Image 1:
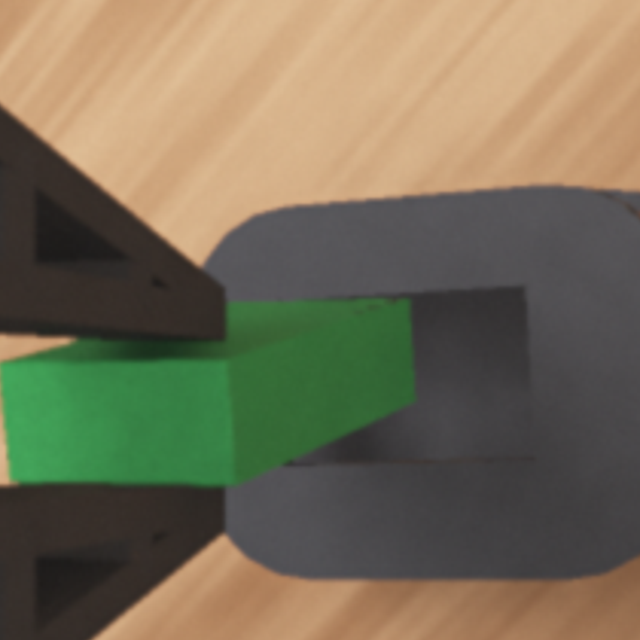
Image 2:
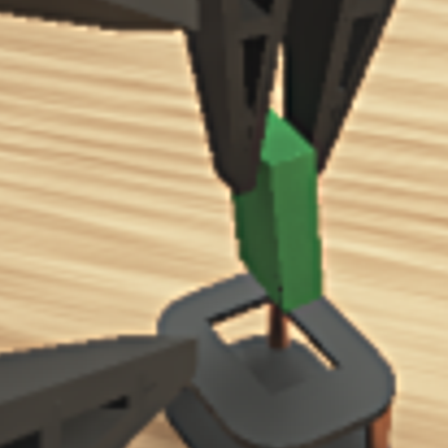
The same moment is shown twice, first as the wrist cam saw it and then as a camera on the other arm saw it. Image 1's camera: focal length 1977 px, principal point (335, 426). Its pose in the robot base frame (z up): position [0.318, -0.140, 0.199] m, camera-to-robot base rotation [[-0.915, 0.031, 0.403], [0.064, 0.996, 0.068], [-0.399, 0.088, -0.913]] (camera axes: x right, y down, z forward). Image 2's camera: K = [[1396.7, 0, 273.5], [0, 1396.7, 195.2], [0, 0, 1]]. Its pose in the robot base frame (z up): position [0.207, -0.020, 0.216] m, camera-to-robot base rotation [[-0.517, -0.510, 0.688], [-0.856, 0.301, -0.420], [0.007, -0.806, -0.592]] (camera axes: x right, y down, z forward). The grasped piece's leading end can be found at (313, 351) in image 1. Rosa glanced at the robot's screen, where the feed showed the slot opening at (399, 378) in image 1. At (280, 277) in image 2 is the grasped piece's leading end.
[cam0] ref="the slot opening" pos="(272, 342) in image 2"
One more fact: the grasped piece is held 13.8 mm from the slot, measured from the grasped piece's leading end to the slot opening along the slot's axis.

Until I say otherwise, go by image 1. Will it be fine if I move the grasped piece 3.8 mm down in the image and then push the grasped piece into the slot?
Not yet. Tilt the grasped piece's rear end 5 degrees up in the image, pivoting on its leading end. Twist it 2 degrees counterclockwise, as seen from its rear end. Then make that move, and push it straight in.
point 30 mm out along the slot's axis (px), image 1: (265, 402)
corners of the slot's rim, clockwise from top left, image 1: (270, 301), (525, 285), (535, 459), (281, 466)
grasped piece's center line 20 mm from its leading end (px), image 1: (214, 386)
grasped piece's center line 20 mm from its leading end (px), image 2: (273, 201)
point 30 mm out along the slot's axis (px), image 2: (273, 226)
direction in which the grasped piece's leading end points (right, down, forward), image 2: [0.07, 0.77, 0.63]
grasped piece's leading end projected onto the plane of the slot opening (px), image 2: (280, 328)
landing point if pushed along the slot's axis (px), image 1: (371, 343)
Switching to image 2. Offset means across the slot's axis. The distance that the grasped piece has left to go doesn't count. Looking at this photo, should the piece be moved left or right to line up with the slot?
It should be moved left.
